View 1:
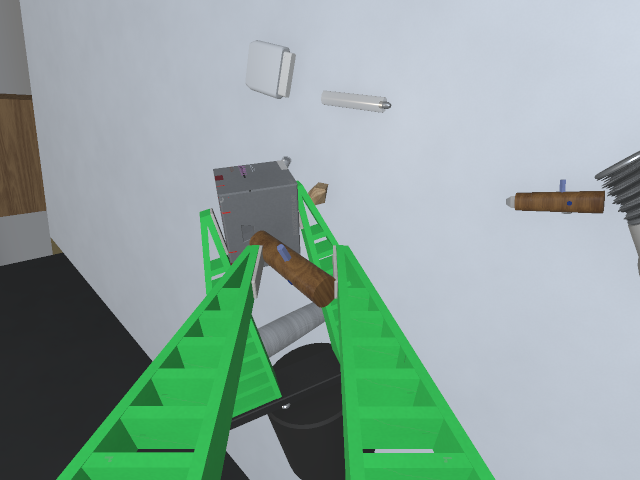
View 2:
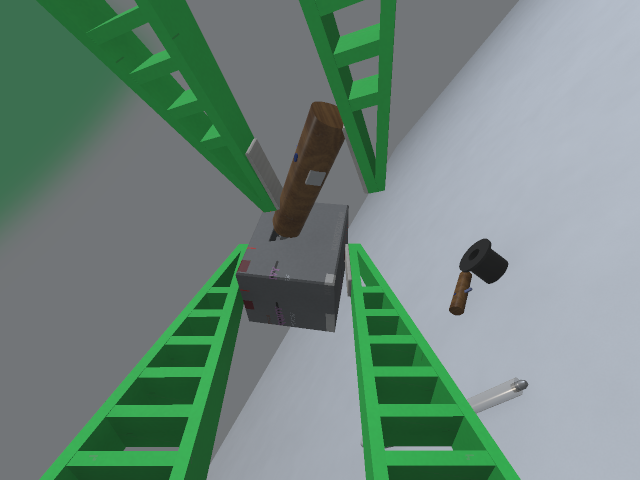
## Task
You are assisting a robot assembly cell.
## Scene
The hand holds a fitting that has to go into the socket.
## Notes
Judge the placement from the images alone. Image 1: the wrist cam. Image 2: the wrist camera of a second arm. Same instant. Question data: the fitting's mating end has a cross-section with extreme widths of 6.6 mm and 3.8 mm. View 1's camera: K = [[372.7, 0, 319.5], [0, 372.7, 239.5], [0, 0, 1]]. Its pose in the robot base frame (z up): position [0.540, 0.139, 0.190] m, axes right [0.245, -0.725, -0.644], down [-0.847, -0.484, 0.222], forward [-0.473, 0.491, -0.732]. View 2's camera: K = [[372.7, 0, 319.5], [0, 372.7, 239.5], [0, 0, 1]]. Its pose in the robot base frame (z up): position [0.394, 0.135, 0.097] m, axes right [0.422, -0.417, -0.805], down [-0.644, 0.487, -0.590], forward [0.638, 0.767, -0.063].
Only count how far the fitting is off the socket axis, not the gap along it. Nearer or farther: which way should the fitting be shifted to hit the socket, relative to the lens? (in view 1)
Nearer

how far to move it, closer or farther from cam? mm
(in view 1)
closer, 2.1 mm

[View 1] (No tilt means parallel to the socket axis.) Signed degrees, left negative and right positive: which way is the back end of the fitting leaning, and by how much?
+21.6°

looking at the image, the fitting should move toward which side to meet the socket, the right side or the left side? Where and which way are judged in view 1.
the left side

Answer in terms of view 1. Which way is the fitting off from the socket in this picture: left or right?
right

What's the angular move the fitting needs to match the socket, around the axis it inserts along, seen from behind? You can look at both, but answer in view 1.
23.3 degrees clockwise

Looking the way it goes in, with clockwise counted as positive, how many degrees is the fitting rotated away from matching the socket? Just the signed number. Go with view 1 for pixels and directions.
-23.3
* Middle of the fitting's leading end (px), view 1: (253, 237)
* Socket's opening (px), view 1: (248, 232)
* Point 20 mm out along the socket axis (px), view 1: (257, 262)
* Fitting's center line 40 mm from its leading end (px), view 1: (318, 286)
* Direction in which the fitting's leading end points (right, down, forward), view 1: [-0.64, -0.40, 0.66]
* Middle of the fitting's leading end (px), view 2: (282, 236)
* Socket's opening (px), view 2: (279, 233)
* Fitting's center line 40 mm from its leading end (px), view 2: (325, 129)
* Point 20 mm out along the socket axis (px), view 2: (271, 182)
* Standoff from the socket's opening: 0.06 cm
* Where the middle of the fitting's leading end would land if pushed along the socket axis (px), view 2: (282, 238)
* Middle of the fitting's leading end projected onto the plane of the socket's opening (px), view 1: (253, 236)
